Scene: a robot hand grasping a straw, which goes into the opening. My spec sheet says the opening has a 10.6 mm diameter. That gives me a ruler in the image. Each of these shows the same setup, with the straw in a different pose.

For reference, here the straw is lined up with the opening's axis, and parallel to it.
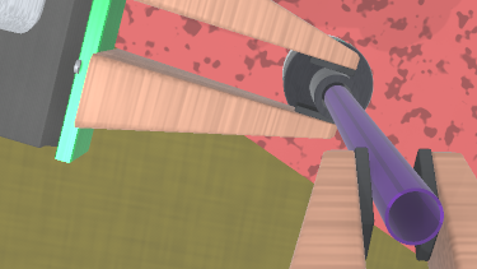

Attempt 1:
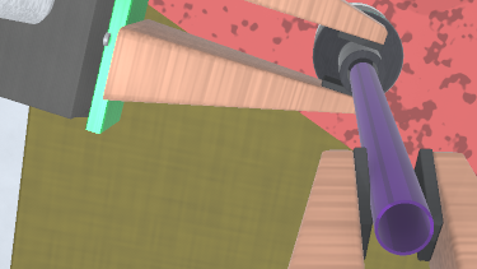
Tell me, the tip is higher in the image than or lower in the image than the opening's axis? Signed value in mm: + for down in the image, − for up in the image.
0.4

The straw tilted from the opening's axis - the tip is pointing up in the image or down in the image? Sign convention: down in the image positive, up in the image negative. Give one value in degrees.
0

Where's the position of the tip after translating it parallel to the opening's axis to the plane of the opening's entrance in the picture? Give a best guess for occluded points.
(362, 74)

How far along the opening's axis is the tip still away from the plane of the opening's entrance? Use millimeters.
Unclear when looking along the axis: probably 0 to 12 mm. A side view would settle it.

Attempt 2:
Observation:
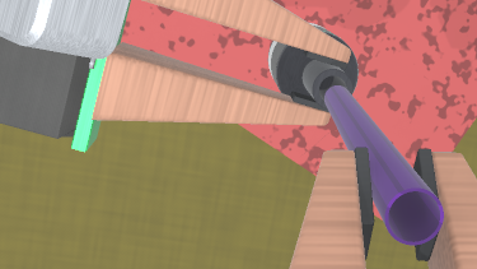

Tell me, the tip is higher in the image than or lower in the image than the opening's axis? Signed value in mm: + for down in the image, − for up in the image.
-2.2

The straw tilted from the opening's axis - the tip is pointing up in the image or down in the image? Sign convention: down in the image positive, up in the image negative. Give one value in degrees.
3

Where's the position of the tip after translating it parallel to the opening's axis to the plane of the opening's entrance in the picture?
(324, 84)

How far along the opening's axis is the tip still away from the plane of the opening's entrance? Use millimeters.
Unclear when looking along the axis: probably 11 to 40 mm. A side view would settle it.

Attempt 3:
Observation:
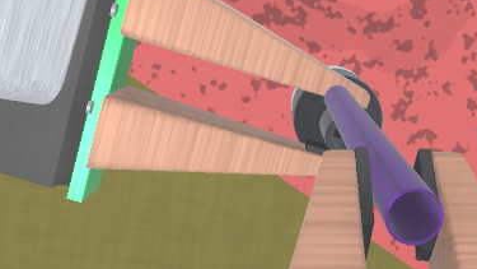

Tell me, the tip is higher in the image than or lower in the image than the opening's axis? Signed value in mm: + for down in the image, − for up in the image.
-13.6

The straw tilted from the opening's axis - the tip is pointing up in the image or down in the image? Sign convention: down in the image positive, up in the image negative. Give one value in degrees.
0

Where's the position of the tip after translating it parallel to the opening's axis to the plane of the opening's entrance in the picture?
(337, 98)

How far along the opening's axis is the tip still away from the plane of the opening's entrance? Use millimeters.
Unclear when looking along the axis: probably 0 to 9 mm. A side view would settle it.

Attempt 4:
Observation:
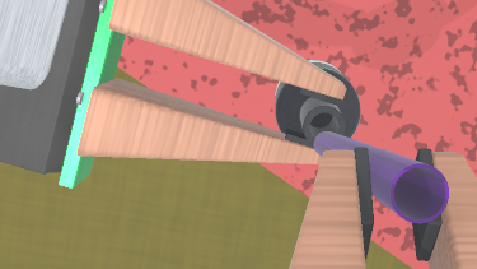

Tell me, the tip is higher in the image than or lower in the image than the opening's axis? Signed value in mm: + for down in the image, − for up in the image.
3.1

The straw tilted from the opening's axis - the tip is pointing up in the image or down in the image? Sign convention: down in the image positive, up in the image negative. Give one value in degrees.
8

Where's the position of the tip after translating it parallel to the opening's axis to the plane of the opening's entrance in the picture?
(323, 135)

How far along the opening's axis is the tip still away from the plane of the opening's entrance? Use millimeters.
Unclear when looking along the axis: probably 0 to 27 mm. A side view would settle it.

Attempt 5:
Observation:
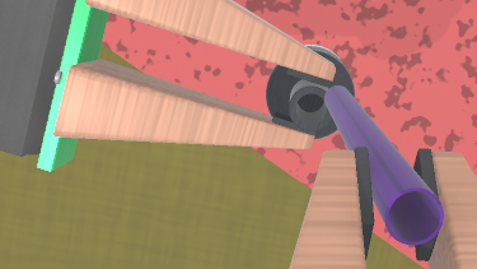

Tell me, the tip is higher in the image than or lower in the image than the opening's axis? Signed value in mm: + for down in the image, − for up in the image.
-4.0

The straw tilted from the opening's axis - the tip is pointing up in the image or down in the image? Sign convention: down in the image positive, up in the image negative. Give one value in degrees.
0

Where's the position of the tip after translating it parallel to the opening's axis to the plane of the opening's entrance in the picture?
(337, 97)

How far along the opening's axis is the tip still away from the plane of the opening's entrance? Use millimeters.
Unclear when looking along the axis: probably 0 to 14 mm. A side view would settle it.

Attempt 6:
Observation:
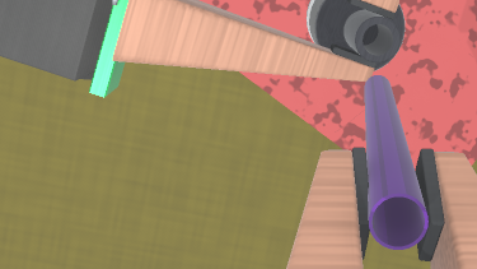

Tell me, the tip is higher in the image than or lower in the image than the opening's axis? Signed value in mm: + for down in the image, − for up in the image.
15.3

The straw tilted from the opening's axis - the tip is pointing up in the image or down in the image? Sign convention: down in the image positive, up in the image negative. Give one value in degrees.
2

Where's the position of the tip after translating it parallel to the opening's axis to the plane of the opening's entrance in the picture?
(373, 84)

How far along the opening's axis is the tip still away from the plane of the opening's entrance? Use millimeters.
Unclear when looking along the axis: probably 0 to 17 mm. A side view would settle it.

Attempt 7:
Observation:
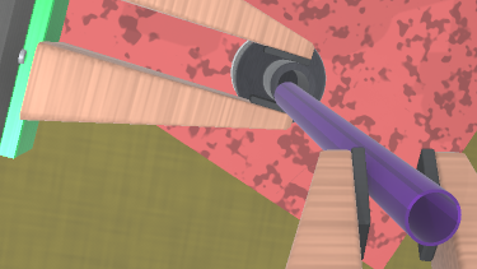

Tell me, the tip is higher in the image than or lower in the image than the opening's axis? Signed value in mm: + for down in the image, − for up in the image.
3.0

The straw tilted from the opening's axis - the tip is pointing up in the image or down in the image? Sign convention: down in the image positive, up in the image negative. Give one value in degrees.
-3

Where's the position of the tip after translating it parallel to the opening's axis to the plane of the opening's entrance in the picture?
(286, 94)

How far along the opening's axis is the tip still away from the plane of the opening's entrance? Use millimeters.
Unclear when looking along the axis: probably 0 to 12 mm. A side view would settle it.
